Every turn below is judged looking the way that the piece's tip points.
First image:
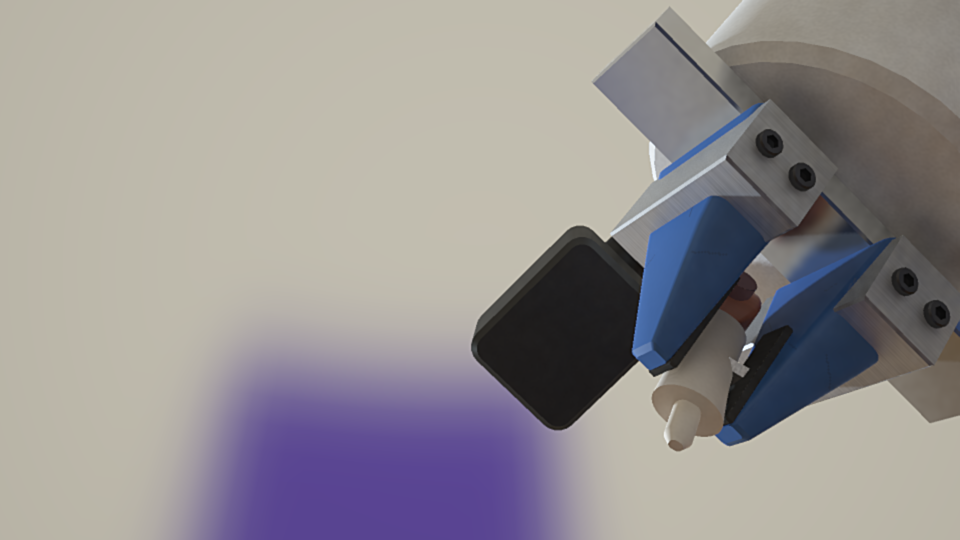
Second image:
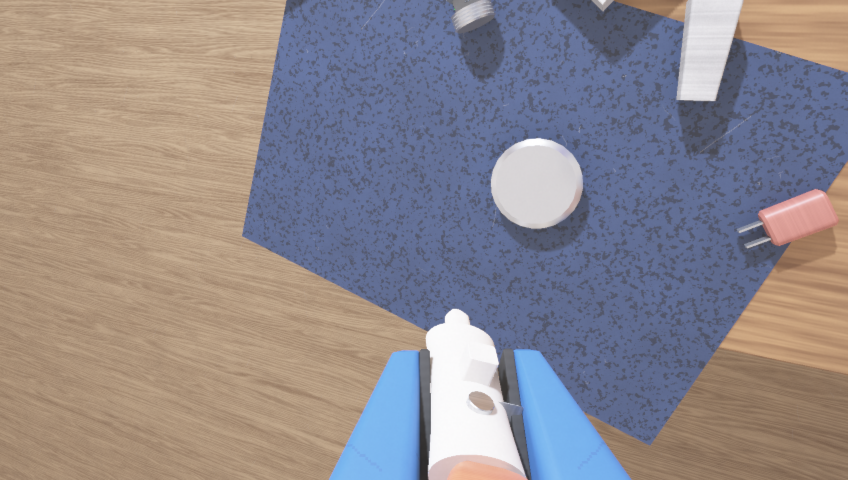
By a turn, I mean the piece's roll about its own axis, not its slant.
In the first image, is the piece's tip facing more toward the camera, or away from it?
toward

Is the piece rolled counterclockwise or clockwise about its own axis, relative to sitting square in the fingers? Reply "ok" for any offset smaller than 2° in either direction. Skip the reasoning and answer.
clockwise

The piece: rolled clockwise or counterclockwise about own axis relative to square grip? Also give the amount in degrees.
16.7° clockwise
